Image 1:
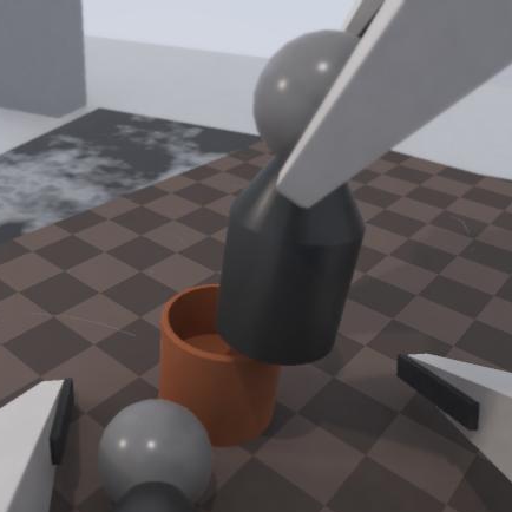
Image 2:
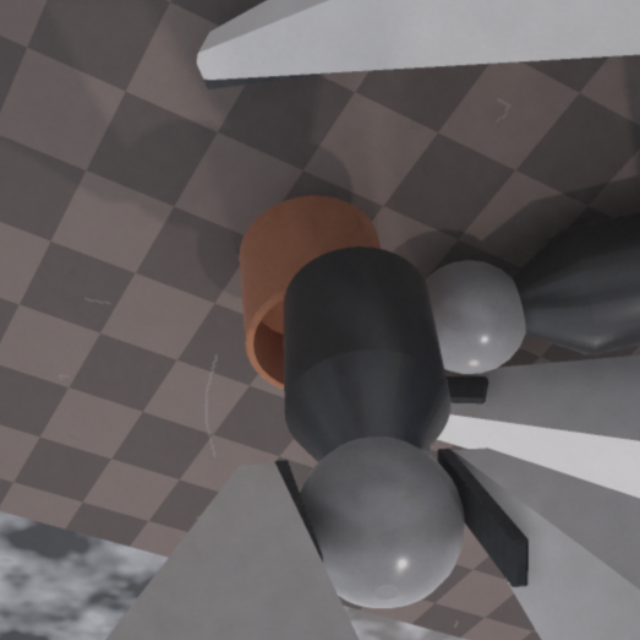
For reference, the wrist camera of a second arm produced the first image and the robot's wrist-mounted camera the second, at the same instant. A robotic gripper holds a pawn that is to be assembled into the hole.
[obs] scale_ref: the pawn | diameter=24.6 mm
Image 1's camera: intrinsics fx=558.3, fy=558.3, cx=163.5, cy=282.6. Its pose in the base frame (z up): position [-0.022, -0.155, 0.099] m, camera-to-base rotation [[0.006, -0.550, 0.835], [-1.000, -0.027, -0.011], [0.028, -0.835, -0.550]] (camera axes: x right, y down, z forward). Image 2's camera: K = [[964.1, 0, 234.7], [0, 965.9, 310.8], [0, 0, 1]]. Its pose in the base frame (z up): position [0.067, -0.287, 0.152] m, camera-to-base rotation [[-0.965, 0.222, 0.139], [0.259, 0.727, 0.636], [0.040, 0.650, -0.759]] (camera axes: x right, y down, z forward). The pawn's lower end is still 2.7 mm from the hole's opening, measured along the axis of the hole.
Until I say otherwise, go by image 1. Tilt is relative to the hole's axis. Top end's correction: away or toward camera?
toward
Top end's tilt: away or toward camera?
away
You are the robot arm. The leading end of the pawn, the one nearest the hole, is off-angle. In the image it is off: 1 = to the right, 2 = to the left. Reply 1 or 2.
2
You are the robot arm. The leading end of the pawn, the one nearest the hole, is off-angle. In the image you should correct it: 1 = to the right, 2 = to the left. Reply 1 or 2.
1
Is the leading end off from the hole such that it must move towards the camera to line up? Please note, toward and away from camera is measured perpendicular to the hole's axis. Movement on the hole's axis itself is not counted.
no
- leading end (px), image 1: (273, 329)
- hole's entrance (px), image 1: (224, 318)
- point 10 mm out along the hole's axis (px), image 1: (228, 279)
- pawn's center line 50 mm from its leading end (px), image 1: (325, 76)
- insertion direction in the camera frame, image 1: [-0.03, 0.83, 0.55]
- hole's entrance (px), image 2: (323, 341)
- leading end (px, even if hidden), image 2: (355, 304)
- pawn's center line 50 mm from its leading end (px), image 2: (382, 547)
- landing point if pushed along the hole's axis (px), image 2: (353, 294)
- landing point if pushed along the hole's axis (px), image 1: (271, 339)
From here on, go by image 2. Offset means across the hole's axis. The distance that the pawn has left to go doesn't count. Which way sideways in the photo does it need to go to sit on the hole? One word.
left
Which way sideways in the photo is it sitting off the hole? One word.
right
